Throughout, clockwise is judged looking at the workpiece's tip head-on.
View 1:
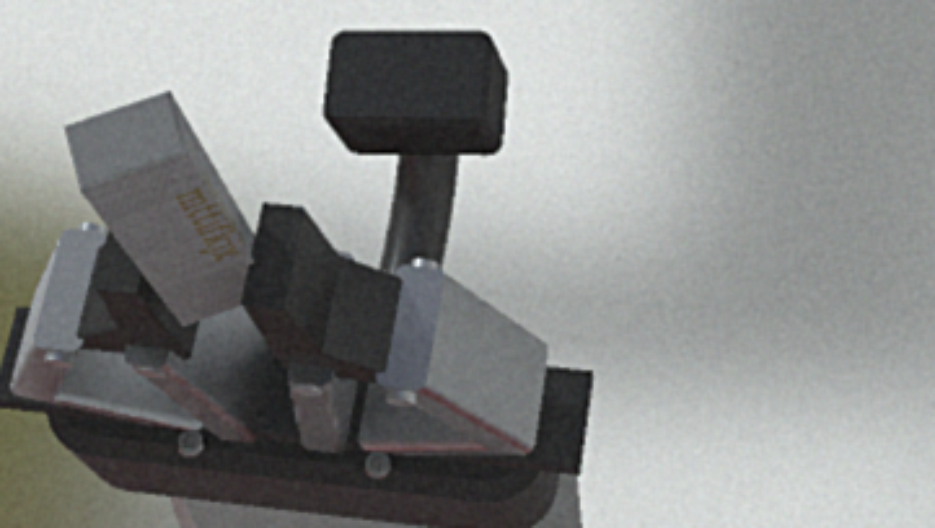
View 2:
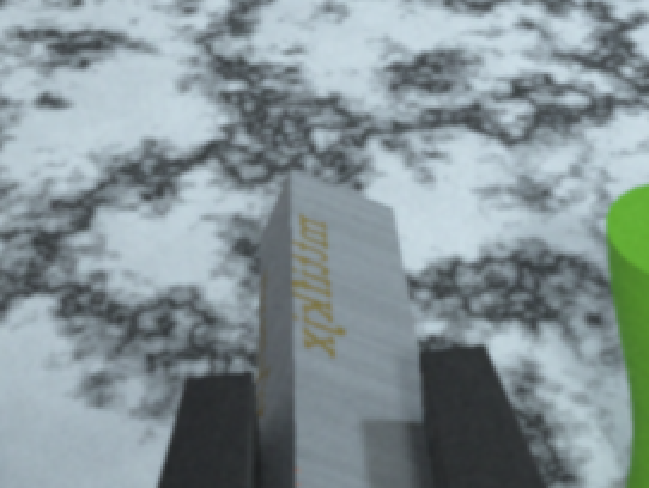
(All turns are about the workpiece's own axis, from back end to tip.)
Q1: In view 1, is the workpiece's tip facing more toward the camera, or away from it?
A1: Toward
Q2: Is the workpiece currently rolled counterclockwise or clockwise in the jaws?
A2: Counterclockwise
